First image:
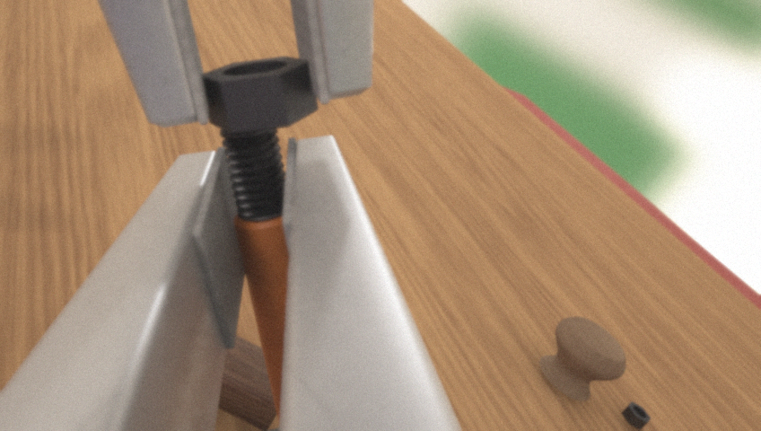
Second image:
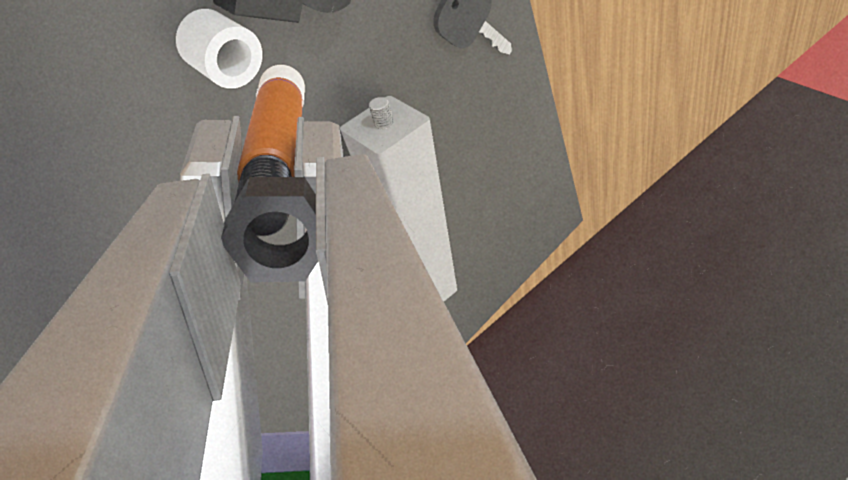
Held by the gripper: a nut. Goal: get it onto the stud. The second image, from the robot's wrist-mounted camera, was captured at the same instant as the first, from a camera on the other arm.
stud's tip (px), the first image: (247, 125)
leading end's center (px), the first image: (264, 118)
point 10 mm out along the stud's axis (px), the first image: (232, 51)
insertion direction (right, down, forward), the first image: [0.11, 0.90, 0.41]
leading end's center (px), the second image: (279, 218)
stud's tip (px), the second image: (261, 213)
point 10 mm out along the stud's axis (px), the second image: (255, 247)
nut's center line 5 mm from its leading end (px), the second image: (277, 234)
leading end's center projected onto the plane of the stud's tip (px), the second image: (279, 215)
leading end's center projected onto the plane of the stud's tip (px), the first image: (265, 123)
